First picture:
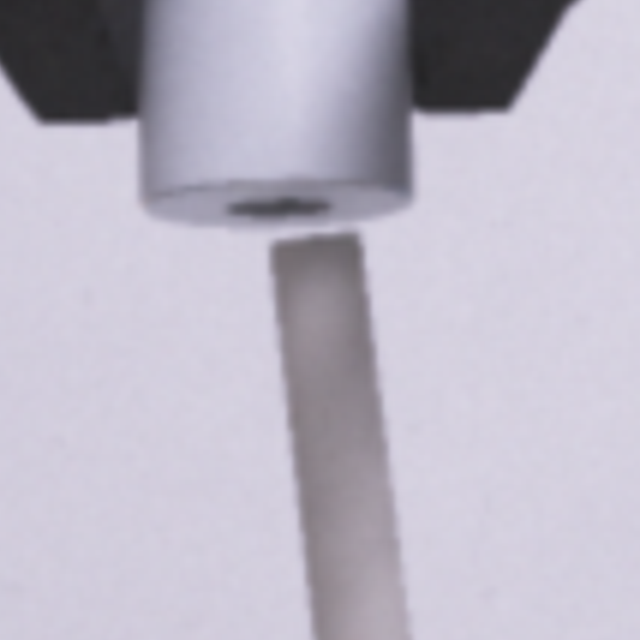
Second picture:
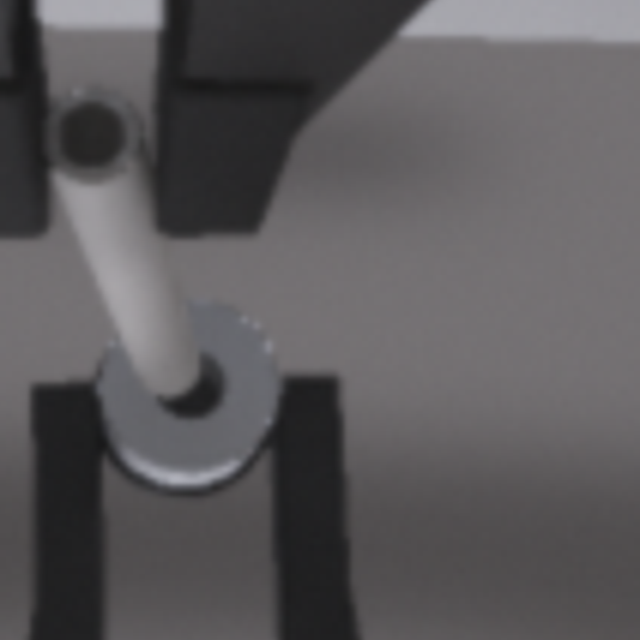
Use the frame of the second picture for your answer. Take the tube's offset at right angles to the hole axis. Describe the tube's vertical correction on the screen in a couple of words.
Move it down
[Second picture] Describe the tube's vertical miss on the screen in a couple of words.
Too far up
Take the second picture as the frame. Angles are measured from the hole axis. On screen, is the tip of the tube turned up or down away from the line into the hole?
down
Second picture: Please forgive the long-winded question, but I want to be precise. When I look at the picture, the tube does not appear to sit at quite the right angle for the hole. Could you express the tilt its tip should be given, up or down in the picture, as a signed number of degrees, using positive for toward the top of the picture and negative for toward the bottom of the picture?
+3°
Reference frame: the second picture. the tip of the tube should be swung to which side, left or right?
left
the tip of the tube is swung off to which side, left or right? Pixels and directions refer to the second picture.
right
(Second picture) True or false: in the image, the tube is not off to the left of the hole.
False
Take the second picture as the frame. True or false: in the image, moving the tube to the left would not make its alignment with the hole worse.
False
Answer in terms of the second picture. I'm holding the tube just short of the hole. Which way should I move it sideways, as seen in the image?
Right.
